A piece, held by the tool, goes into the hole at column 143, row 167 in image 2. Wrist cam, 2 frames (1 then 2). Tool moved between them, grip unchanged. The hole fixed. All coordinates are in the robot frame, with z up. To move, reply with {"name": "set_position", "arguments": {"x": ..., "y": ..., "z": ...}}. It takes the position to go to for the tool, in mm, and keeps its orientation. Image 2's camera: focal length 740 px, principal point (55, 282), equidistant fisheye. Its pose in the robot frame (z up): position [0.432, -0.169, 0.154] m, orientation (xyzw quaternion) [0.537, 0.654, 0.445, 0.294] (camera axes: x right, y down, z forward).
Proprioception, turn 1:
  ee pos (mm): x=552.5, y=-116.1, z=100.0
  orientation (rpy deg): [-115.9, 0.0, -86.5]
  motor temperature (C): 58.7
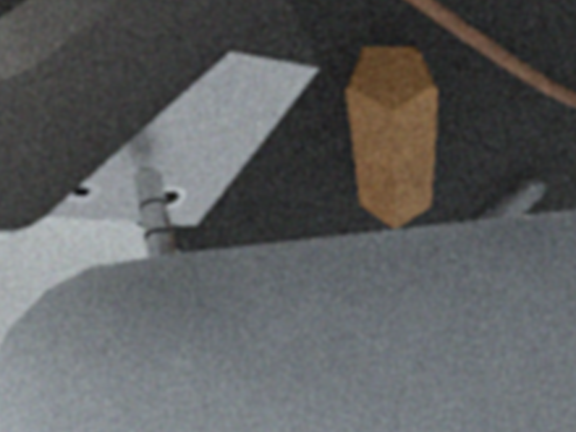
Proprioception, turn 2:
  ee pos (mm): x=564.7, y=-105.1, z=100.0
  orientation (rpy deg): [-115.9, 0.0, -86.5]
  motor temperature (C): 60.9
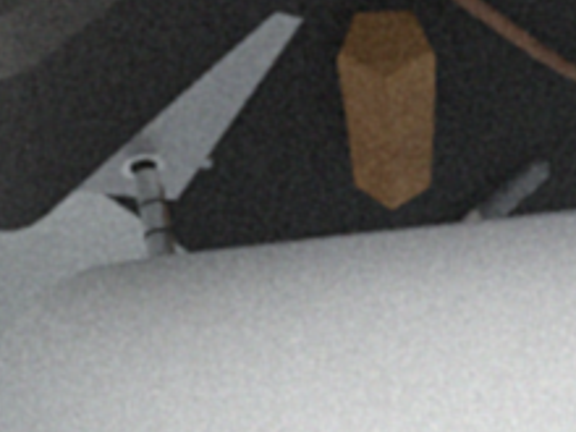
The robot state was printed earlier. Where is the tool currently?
x=564.7, y=-105.1, z=100.0

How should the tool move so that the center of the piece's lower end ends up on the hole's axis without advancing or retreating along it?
{"name": "set_position", "arguments": {"x": 566.1, "y": -105.1, "z": 100.0}}

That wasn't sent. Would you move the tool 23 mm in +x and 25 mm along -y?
{"name": "set_position", "arguments": {"x": 587.7, "y": -130.1, "z": 100.0}}

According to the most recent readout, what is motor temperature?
60.9 C

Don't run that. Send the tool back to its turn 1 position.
{"name": "set_position", "arguments": {"x": 552.5, "y": -116.1, "z": 100.0}}
